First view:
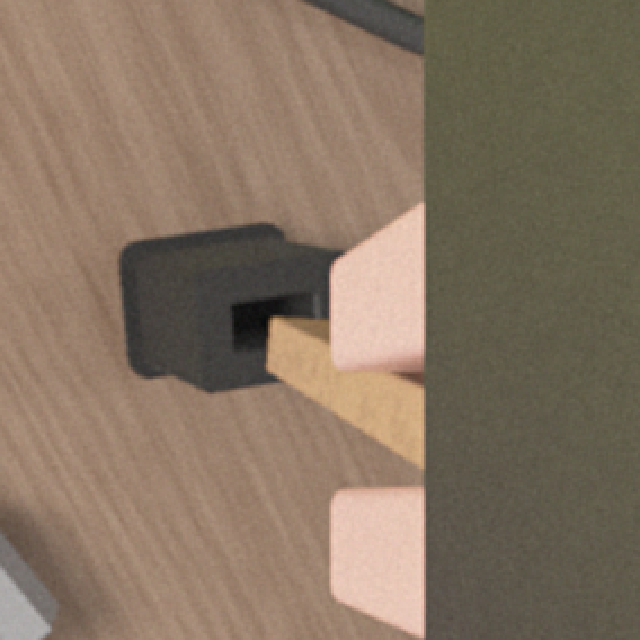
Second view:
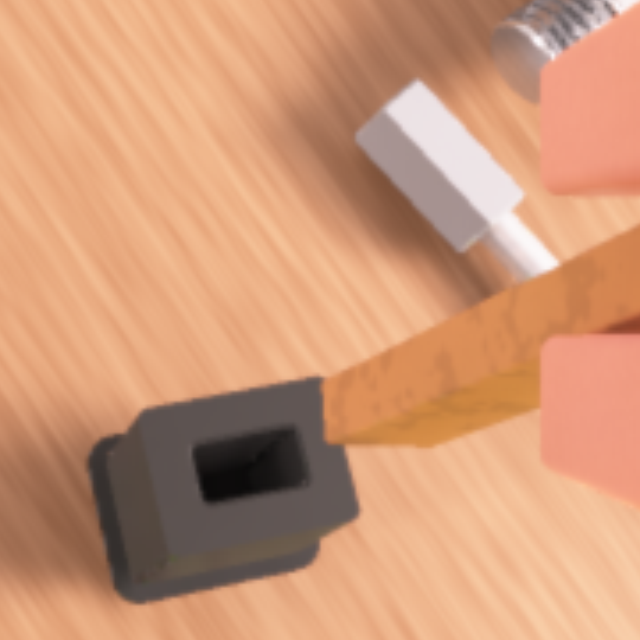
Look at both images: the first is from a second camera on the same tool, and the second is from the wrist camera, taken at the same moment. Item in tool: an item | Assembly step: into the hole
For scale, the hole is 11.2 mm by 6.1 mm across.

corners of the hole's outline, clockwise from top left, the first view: (231, 304), (315, 291), (317, 339), (235, 353)
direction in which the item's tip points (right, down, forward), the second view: [-0.36, 0.23, 0.90]
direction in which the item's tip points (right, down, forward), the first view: [-0.05, -0.23, 0.97]
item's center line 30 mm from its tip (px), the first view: (404, 389)
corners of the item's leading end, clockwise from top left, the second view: (321, 379), (431, 383), (436, 447), (326, 444)
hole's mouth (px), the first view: (275, 322)
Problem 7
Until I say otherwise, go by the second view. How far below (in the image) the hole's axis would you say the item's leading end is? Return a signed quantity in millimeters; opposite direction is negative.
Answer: +0.1
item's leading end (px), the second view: (379, 413)
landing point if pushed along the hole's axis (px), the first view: (231, 318)
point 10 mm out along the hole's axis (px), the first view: (308, 332)
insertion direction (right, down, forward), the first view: [-0.24, -0.25, 0.94]
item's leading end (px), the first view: (319, 347)
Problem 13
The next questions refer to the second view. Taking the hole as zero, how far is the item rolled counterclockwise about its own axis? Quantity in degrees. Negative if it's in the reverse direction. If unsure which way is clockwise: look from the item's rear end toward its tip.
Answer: -10
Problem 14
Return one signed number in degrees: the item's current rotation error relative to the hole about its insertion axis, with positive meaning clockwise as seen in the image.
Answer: 10
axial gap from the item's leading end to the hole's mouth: 25.6 mm
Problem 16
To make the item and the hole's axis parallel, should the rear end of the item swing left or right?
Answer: left
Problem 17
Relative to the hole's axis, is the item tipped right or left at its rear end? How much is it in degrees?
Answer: right, 11°
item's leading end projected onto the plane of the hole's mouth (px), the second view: (306, 467)
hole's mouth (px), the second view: (250, 464)
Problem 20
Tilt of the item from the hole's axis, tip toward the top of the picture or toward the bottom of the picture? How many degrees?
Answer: 0°
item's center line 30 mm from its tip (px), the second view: (573, 331)
